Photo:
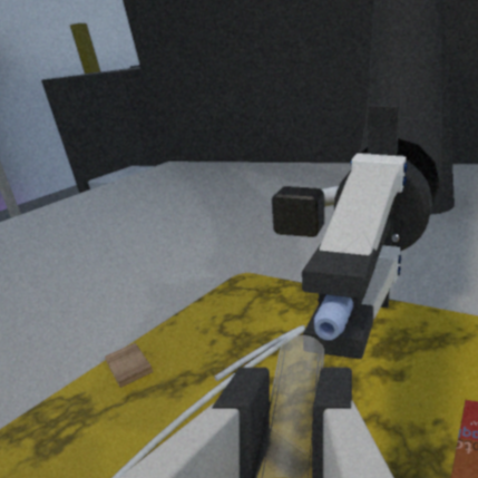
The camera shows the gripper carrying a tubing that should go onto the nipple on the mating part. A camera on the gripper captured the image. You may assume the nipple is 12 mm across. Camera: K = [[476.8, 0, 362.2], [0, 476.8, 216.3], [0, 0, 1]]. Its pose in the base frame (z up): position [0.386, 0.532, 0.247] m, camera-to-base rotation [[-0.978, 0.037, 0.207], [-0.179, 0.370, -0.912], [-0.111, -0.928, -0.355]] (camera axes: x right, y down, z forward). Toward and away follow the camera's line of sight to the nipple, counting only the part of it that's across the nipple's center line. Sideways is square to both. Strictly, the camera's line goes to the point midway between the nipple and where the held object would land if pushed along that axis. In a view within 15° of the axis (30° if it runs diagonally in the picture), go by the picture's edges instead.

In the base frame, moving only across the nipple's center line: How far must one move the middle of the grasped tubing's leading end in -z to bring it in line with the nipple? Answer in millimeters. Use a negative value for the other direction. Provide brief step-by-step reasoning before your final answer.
Move right ≈ 4.5 mm, along [-0.87, 0.02, -0.49]
Move away from the camera ≈ -4.1 mm, along [0.49, 0.03, -0.87]
z: 4.5 × -0.49 + -4.1 × -0.87 = 1.4 mm
Answer: -1.4
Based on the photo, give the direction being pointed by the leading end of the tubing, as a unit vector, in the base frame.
[0.17, -0.97, 0.14]
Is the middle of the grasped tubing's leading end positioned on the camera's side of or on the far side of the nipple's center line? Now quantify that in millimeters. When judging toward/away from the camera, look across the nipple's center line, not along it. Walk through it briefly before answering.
Leading end at [302, 351], nipple at [326, 329]
Gap along the axis ≈ 12.1 mm
Pushed straight on, it lands at [312, 331]
Its miss has a component of 9.0 px away from the camera
Scale that way ≈ 2.21 px/mm
Offset = 9.0 / 2.21 = 4.1 mm
Answer: 4.1 mm to the far side
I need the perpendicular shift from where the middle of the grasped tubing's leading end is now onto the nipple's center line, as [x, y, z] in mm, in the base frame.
[-6.0, 0.0, 1.3]
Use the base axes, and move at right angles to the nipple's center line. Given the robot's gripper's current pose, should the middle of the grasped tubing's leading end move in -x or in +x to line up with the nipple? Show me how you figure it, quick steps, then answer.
Move right ≈ 4.5 mm, along [-0.87, 0.02, -0.49]
Move away from the camera ≈ -4.1 mm, along [0.49, 0.03, -0.87]
x: 4.5 × -0.87 + -4.1 × 0.49 = -5.9 mm
Answer: -x
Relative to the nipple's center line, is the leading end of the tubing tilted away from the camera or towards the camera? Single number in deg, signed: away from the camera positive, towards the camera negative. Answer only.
-4
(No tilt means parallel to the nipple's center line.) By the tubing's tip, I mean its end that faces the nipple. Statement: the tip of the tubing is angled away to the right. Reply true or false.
false
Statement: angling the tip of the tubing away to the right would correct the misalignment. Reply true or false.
true
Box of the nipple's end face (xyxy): [314, 318, 338, 339]
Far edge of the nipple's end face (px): [322, 338]
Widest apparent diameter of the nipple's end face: 25 px
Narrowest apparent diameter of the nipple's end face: 21 px
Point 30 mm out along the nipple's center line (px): [302, 382]
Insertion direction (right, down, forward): [0.18, -0.34, 0.92]
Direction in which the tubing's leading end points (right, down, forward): [-0.01, -0.49, 0.87]
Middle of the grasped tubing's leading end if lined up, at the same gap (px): [318, 348]
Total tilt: 14°
